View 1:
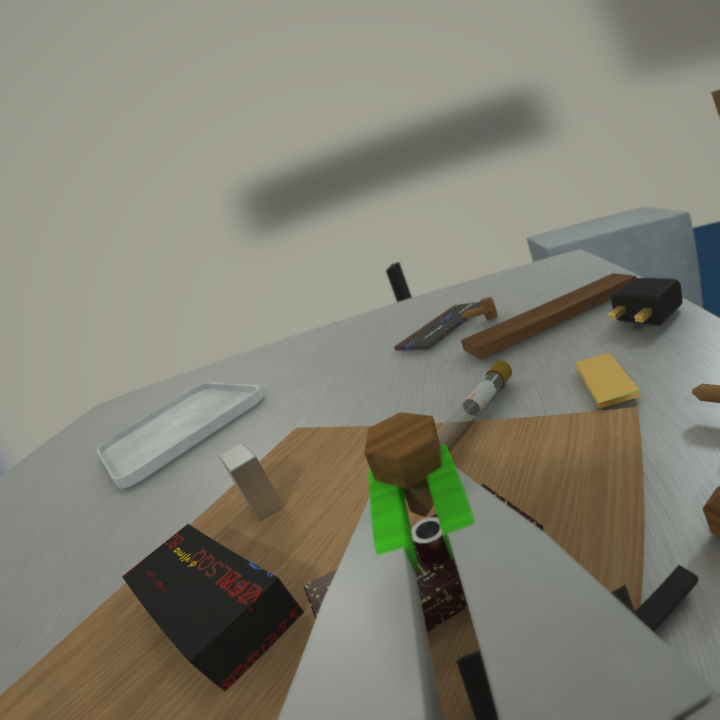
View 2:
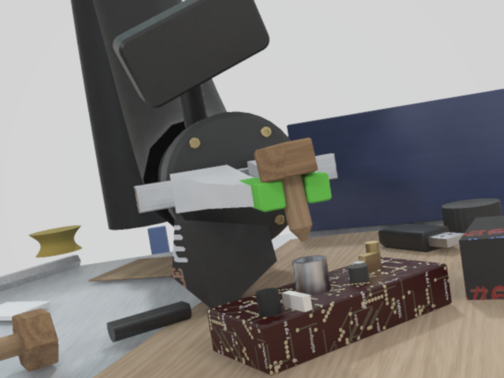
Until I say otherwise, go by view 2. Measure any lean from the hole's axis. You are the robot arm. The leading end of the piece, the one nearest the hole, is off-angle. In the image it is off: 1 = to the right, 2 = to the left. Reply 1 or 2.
1
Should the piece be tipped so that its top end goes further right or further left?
right
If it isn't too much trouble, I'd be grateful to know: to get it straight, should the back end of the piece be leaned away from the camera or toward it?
Toward
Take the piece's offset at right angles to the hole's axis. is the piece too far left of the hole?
yes
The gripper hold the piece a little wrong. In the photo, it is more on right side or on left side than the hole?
Left side
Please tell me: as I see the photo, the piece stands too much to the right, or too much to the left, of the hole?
Too much to the left
